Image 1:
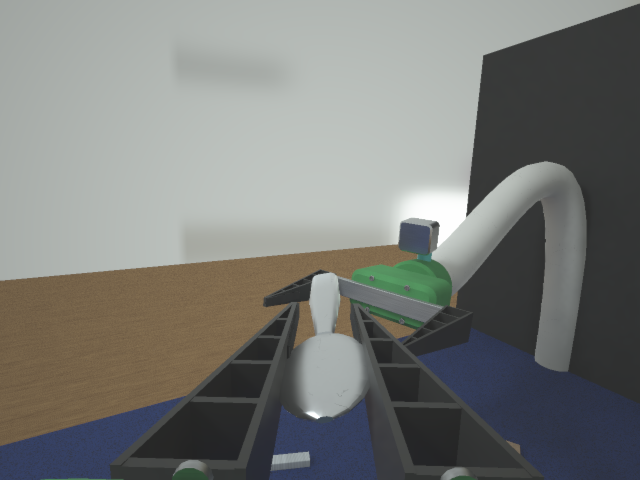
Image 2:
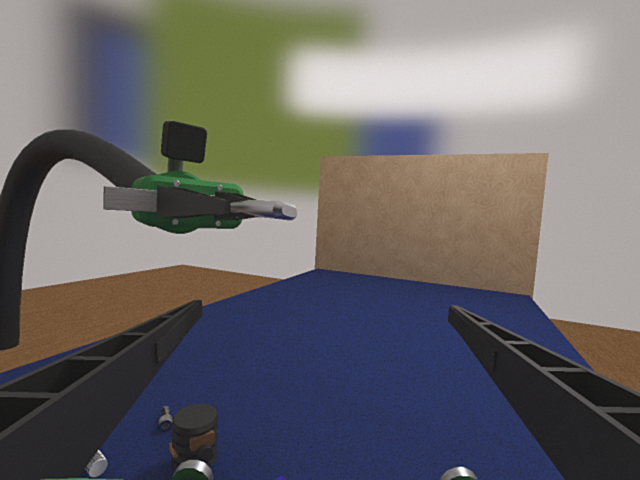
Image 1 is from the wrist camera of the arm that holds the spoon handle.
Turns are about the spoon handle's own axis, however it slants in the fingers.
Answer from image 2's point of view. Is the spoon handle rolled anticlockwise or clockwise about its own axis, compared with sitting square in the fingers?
Clockwise
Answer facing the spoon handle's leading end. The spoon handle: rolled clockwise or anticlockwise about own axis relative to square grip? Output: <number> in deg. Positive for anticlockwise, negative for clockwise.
-11
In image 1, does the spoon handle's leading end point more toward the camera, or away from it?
Away
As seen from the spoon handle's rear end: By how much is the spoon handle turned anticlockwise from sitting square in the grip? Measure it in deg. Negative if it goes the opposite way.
11
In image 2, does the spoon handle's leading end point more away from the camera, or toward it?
Toward
